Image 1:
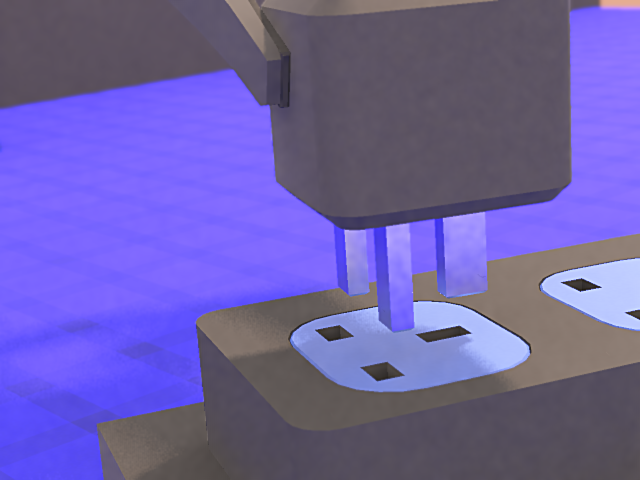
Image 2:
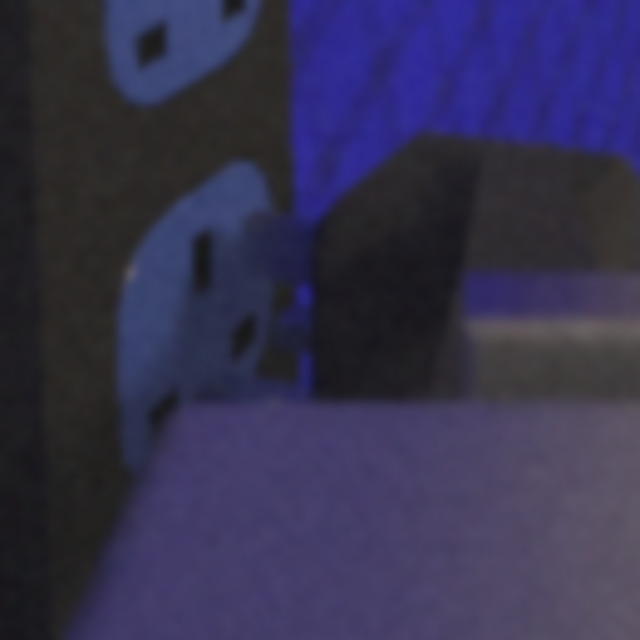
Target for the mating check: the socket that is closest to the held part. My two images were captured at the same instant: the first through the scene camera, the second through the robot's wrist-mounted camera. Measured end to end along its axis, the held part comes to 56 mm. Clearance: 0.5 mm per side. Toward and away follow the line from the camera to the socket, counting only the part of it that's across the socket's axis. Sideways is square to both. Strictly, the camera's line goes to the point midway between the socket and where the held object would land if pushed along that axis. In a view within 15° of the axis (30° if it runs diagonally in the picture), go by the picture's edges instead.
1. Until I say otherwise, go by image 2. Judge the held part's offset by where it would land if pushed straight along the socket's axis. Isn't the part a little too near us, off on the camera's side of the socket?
Yes
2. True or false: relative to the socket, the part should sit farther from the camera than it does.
True
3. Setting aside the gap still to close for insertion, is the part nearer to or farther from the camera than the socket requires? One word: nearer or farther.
nearer
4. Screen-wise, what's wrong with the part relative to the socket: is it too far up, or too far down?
It's too far up on the screen.
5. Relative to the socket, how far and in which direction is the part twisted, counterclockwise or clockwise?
It's twisted 3° clockwise.
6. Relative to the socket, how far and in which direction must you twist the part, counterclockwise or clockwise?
Twist it 3° counterclockwise.
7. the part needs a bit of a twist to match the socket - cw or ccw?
ccw
